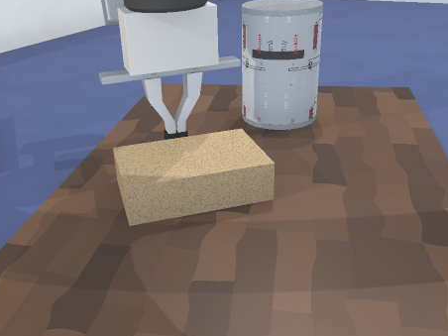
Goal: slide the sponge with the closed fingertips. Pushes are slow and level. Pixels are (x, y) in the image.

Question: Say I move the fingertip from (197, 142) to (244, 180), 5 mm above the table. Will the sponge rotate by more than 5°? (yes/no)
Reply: yes
